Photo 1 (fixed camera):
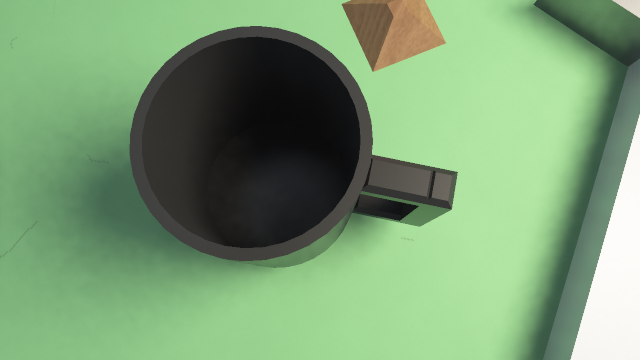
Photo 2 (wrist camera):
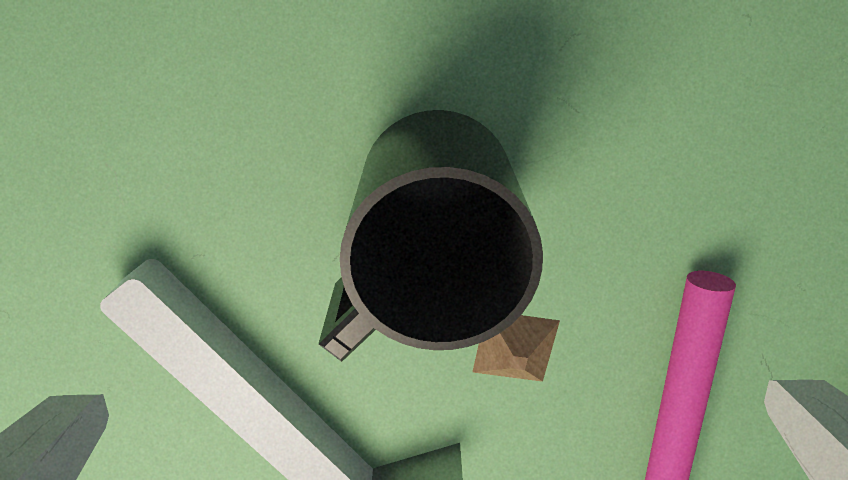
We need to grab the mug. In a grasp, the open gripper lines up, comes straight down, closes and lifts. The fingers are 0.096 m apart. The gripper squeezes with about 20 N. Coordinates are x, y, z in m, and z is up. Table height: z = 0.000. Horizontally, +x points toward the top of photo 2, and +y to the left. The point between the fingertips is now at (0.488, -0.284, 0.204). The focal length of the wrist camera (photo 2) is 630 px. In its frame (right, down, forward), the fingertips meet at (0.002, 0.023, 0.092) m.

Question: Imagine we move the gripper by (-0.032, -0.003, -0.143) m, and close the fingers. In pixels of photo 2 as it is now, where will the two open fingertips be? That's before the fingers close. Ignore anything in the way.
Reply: (308, 229) and (565, 223)

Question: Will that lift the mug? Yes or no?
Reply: Yes
